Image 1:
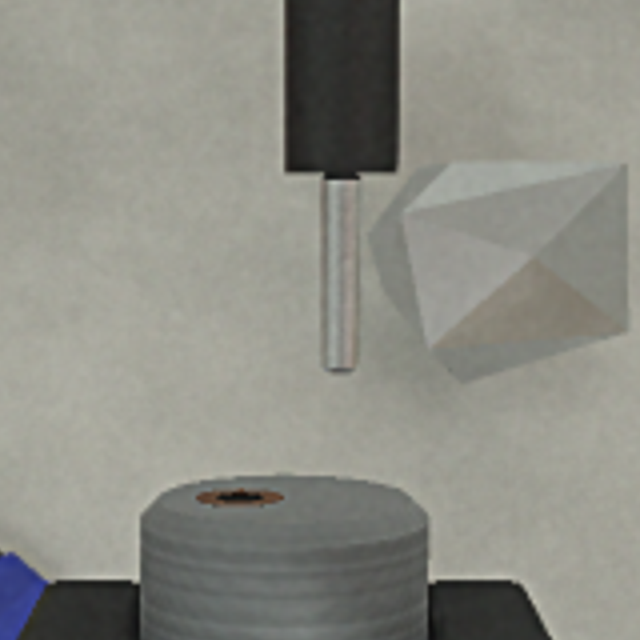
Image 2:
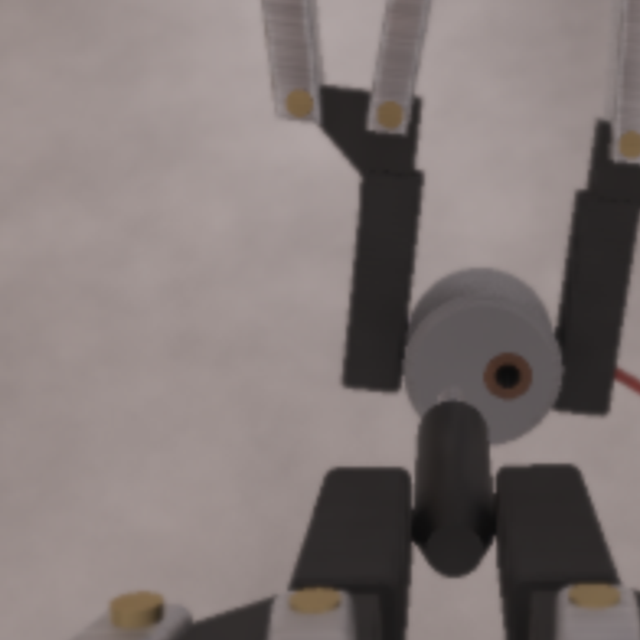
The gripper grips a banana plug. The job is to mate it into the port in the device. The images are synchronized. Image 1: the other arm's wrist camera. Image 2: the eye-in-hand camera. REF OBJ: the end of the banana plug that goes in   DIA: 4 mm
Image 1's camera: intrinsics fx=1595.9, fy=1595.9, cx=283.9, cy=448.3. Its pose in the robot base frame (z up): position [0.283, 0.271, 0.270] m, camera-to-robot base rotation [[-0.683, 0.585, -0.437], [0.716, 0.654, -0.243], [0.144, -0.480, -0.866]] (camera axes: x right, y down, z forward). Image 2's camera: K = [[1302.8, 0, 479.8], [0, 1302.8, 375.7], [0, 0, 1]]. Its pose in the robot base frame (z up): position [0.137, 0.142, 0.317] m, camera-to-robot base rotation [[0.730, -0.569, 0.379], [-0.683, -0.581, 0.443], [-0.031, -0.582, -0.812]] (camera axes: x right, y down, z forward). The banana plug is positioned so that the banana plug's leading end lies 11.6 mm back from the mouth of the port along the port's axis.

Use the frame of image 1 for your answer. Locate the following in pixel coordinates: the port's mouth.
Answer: [239, 497]
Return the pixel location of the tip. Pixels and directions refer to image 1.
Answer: [340, 371]
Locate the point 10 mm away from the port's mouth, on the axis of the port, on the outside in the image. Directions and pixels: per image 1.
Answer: [239, 390]
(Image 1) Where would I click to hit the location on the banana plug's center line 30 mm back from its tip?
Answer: [342, 36]
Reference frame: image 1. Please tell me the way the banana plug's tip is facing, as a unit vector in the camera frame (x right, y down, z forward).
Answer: [0.00, 0.99, 0.16]
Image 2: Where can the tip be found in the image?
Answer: [452, 397]
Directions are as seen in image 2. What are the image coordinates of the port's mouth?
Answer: [508, 376]
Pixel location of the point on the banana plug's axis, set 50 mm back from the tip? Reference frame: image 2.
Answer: [453, 519]
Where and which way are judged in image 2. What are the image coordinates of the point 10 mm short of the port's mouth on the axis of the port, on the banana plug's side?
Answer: [510, 393]
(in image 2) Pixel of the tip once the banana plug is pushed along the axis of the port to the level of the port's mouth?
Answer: [451, 376]
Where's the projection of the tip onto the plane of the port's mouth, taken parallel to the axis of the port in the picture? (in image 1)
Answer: [339, 495]
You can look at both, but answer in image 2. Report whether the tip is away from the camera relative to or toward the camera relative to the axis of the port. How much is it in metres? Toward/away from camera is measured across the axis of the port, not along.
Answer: Toward, 0.0008 m
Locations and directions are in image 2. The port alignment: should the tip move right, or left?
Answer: Right
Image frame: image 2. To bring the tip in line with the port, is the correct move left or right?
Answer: Right
